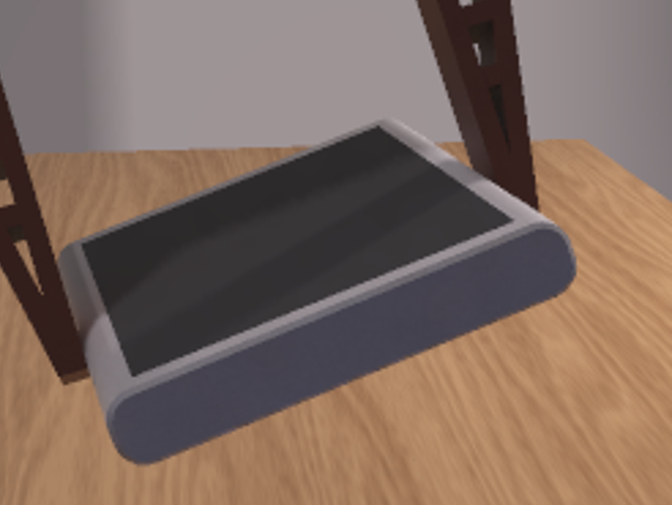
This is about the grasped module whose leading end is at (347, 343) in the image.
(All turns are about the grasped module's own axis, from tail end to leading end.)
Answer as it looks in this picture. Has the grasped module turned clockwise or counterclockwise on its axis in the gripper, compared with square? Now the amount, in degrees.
Counterclockwise, 5°
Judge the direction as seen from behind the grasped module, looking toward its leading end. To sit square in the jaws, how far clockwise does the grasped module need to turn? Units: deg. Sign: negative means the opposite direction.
-5
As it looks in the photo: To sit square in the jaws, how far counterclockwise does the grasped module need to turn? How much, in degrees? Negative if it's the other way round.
-5
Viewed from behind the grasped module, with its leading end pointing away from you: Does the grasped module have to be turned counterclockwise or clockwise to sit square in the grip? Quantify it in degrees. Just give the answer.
Counterclockwise, 5°
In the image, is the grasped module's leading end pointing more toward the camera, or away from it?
Toward
